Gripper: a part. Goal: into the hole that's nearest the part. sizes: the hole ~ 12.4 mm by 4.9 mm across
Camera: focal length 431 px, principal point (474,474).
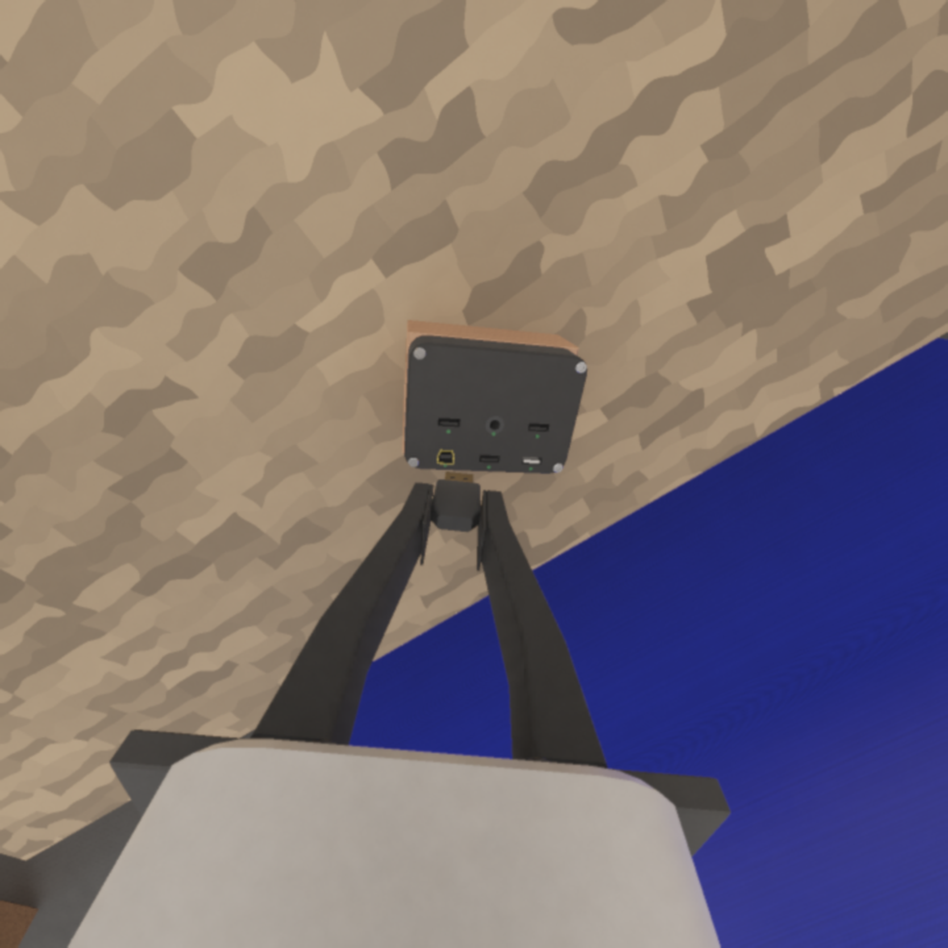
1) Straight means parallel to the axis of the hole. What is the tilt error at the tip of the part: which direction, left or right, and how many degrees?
Right, 8°
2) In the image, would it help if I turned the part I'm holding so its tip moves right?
No
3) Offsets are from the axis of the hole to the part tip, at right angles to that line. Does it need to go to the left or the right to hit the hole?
right
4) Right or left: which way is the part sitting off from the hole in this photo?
left
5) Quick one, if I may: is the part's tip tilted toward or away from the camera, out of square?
Away
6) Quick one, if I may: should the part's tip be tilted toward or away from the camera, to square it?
Toward
